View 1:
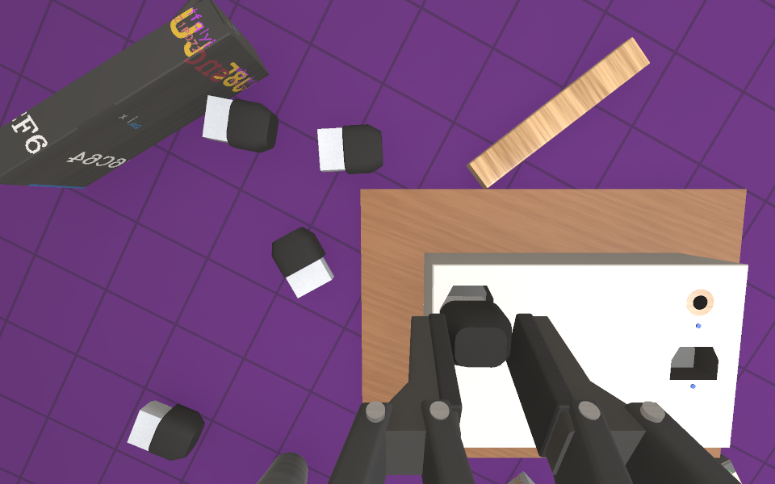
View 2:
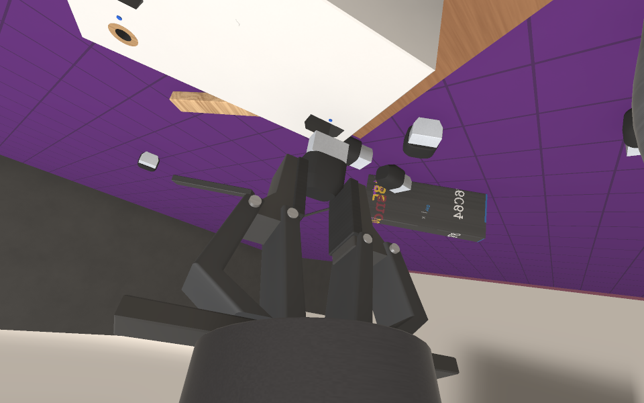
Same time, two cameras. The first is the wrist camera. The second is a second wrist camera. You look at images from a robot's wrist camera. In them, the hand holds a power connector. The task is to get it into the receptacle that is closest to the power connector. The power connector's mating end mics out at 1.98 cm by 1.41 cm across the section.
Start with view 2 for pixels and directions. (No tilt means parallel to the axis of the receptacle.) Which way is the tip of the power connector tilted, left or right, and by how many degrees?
Left, 3 degrees
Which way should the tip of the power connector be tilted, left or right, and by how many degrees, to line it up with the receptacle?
Right, 3 degrees
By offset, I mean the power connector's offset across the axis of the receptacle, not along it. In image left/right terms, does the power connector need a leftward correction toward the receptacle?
Yes
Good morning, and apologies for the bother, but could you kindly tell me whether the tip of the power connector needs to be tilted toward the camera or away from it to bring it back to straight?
Toward
